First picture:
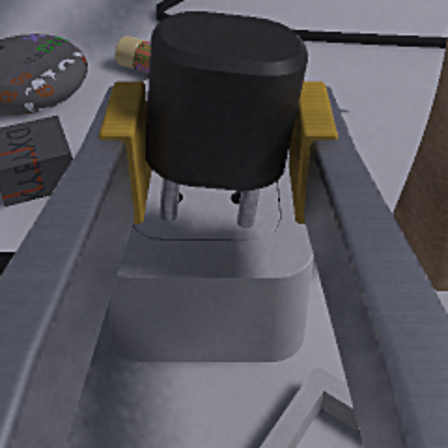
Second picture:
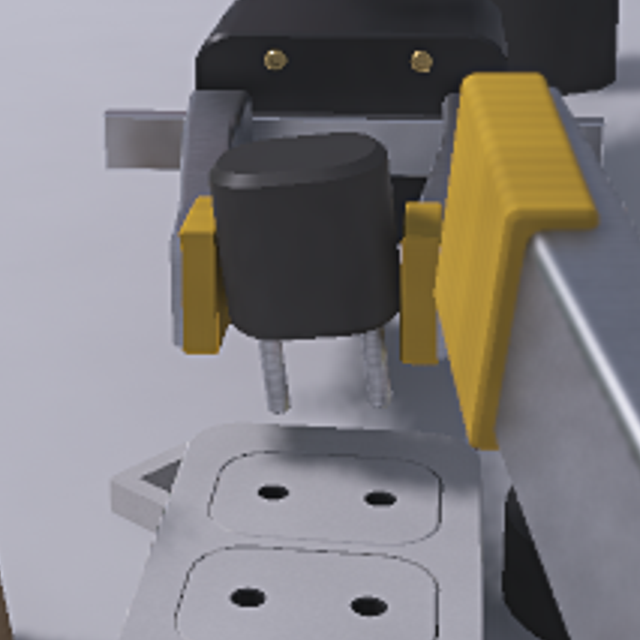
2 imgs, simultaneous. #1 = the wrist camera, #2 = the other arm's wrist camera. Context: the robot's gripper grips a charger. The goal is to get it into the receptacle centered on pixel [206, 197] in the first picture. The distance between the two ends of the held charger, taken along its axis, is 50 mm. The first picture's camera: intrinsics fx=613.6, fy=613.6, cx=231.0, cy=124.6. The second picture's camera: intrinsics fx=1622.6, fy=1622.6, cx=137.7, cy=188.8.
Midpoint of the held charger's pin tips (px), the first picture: [206, 219]
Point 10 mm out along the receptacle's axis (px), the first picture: [205, 170]
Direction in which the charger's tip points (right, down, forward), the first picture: [-0.12, 0.83, 0.55]
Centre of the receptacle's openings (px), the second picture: [326, 495]
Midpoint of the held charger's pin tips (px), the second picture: [329, 407]
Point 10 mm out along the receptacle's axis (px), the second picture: [326, 444]
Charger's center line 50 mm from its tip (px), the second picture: [295, 153]
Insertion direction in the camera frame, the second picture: [0.03, 0.95, 0.30]
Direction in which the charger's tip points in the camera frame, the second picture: [0.16, 0.94, 0.30]
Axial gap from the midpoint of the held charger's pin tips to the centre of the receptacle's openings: 8.9 mm
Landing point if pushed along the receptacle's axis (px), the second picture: [329, 450]
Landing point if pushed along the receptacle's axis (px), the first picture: [207, 245]
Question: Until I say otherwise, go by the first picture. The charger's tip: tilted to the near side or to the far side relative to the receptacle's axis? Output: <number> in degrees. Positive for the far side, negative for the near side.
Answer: -1
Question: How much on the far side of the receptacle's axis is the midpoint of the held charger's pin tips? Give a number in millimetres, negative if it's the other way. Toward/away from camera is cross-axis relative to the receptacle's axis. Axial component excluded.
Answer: -18.0
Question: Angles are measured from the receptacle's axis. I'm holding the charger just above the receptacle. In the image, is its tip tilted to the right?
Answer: No
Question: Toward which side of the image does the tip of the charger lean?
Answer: Left
